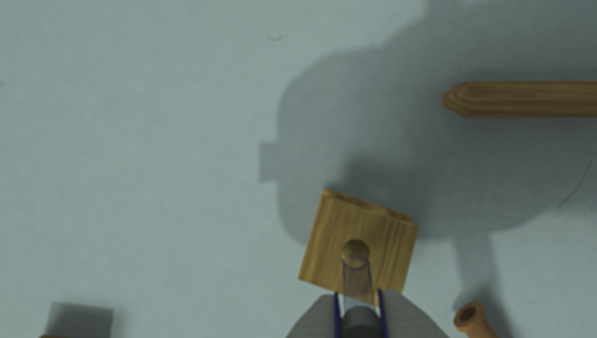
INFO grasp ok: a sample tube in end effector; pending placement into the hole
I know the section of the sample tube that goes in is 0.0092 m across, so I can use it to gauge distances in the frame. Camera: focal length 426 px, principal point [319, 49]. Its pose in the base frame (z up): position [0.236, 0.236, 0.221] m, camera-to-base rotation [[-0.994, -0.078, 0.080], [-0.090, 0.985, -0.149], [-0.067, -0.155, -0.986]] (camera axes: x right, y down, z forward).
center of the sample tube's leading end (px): [356, 263]
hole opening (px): [355, 254]
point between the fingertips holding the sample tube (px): [359, 310]
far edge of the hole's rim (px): [356, 270]
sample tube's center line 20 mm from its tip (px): [359, 301]
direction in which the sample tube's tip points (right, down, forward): [0.04, -0.06, 1.00]
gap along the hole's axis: 9.4 mm
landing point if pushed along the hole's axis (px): [355, 254]
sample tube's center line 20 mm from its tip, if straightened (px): [357, 286]
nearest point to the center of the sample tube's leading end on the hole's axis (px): [356, 263]

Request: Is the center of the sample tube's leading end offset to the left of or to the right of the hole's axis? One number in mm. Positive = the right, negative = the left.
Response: -0.1

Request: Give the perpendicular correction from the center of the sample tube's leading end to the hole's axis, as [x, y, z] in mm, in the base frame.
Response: [-0.1, 0.0, 0.0]

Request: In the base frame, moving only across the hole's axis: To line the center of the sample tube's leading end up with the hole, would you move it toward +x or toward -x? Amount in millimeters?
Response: 0.1 mm -x

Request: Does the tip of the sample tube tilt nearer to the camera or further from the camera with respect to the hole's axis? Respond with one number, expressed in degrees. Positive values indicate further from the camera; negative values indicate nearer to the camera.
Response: -13

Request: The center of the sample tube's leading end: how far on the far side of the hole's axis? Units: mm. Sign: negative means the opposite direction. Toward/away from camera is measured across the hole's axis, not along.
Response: 0.0

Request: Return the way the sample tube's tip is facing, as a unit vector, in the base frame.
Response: [0.04, -0.21, -0.98]
